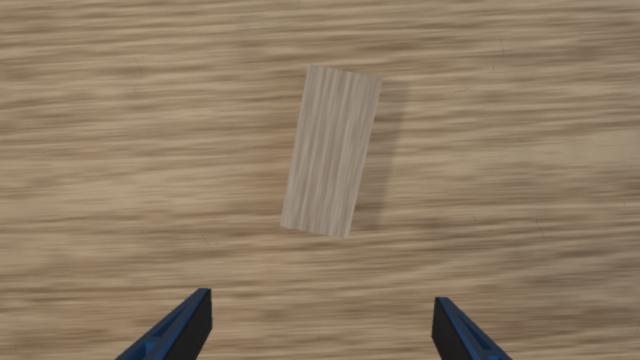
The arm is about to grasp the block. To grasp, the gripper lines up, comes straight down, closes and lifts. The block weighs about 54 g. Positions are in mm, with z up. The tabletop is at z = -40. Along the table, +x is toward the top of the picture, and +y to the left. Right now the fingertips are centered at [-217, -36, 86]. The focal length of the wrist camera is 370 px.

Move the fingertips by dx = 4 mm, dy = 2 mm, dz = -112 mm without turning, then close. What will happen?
It's held firmly, and lifts cleanly.
